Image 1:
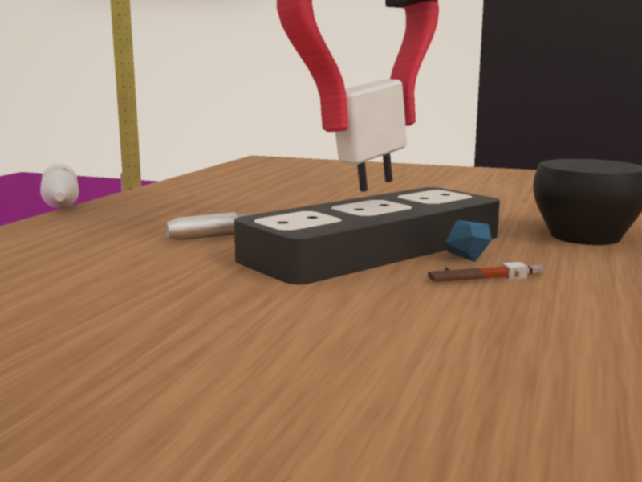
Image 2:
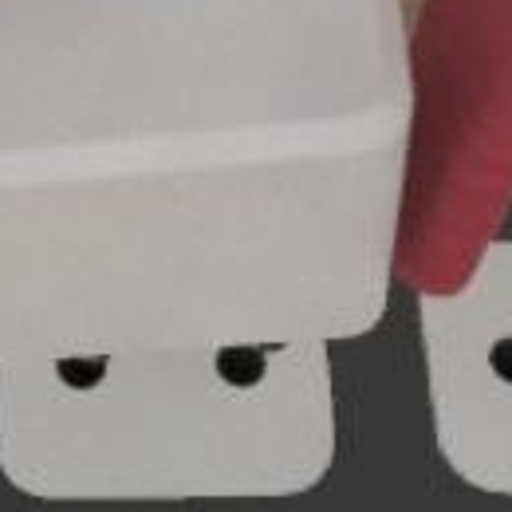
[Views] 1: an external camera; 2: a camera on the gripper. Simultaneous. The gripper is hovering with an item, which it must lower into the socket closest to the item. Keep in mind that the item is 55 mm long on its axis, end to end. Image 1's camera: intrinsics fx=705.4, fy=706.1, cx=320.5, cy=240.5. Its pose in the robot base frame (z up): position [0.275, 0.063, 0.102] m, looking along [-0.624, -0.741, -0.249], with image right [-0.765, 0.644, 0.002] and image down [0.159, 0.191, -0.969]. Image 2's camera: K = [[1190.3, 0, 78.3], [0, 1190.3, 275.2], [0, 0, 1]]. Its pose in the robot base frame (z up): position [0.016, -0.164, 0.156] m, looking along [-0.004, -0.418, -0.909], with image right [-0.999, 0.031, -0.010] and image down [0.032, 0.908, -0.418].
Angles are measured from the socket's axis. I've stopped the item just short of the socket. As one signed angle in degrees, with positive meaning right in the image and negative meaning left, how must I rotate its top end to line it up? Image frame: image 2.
9°
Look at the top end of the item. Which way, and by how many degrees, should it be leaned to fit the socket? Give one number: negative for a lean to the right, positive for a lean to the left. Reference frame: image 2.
-9°
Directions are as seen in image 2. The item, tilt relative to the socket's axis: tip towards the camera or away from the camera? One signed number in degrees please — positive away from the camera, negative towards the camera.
3
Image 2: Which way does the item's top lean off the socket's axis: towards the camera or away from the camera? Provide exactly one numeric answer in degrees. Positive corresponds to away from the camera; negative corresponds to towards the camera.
-3
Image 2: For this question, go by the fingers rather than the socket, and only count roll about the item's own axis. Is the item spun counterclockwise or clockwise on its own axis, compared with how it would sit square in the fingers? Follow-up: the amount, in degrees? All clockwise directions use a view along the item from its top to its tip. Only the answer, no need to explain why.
0 deg
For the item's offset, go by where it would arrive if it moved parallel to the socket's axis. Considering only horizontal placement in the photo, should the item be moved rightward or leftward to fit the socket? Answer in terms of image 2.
It should be moved leftward.
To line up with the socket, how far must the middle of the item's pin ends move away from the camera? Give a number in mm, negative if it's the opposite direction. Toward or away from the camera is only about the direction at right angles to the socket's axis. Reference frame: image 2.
1
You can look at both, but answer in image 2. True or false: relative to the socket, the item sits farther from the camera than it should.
False
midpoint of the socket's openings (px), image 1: [371, 207]
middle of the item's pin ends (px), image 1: [376, 186]
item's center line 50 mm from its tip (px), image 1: [367, 95]
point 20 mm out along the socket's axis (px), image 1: [372, 171]
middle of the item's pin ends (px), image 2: [182, 341]
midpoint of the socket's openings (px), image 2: [161, 364]
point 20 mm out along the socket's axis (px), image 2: [171, 297]
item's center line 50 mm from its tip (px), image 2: [112, 97]
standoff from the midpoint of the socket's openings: 12 mm
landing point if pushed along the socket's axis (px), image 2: [175, 378]
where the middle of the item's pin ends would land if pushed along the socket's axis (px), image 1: [376, 207]
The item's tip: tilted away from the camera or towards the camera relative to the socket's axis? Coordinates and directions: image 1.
away
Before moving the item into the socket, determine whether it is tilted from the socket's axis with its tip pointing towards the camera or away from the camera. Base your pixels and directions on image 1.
away
